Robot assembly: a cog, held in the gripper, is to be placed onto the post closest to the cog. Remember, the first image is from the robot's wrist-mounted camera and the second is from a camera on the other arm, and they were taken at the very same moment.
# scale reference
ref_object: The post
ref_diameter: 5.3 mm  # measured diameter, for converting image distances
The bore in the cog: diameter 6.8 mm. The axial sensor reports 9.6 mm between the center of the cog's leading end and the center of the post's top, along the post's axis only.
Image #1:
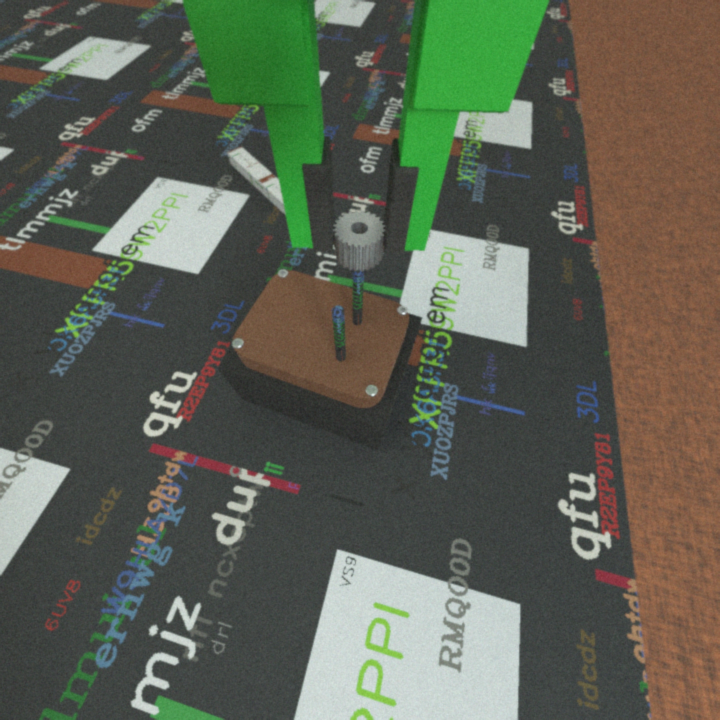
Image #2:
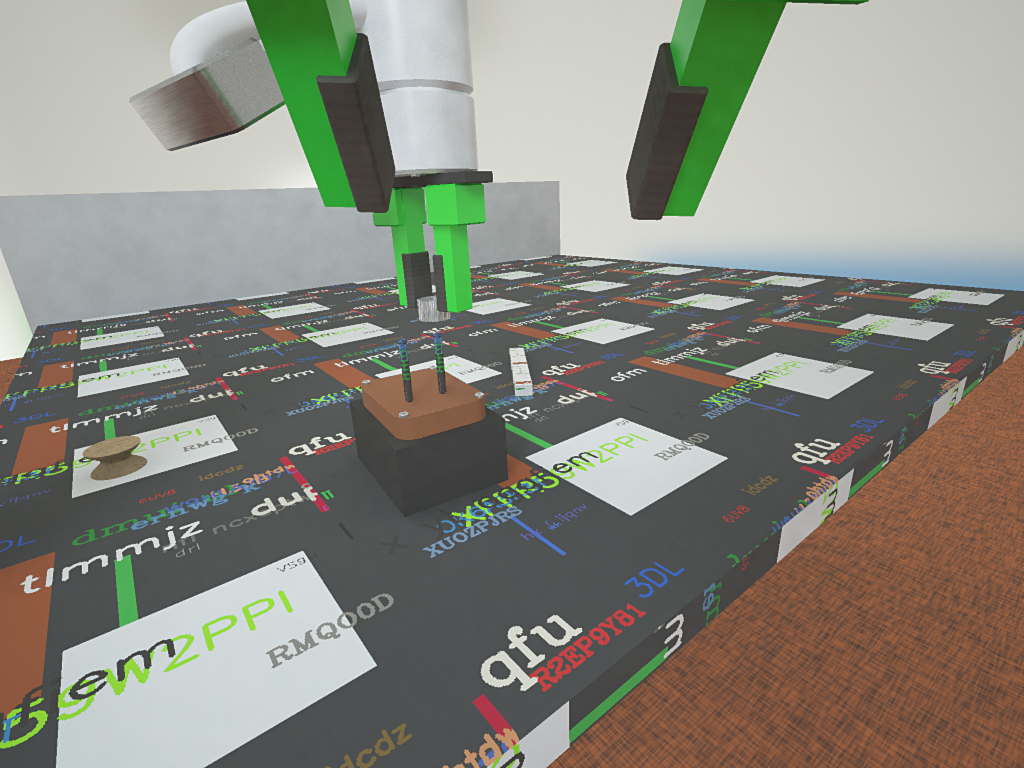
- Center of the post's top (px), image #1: [358, 268]
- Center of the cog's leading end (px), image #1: [358, 253]
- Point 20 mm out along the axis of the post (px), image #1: [359, 232]
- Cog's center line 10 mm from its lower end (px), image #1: [359, 234]
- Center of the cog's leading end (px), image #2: [435, 318]
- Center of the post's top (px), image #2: [437, 332]
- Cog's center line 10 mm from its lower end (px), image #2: [433, 303]
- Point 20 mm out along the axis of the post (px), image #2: [434, 302]
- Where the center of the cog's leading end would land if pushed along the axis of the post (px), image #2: [436, 332]
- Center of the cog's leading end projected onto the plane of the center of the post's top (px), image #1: [358, 269]
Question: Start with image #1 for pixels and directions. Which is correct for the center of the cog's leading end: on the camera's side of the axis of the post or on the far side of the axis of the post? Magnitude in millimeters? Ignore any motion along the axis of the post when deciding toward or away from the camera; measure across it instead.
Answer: Camera's side, 0.6 mm
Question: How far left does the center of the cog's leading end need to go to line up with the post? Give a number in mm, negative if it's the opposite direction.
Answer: 0.0
